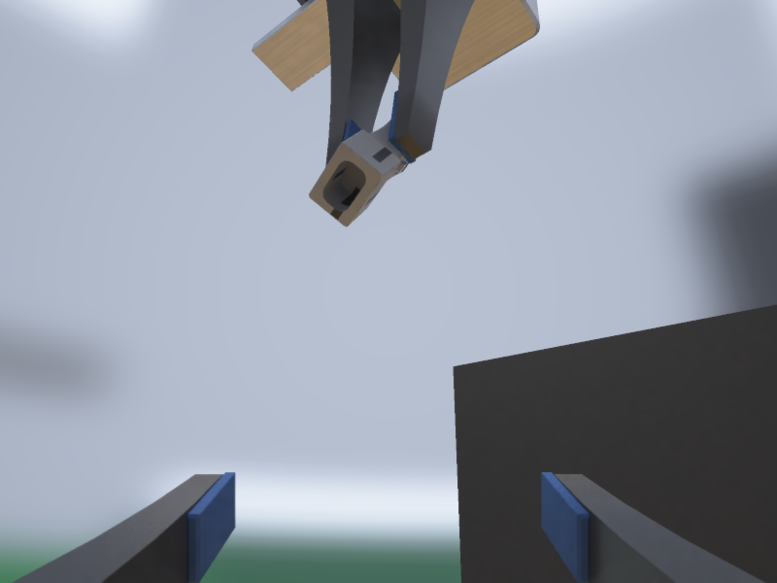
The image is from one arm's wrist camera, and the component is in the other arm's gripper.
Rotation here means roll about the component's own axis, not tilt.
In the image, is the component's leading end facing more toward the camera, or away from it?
Toward
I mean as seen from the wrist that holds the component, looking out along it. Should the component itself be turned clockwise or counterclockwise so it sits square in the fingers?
Counterclockwise
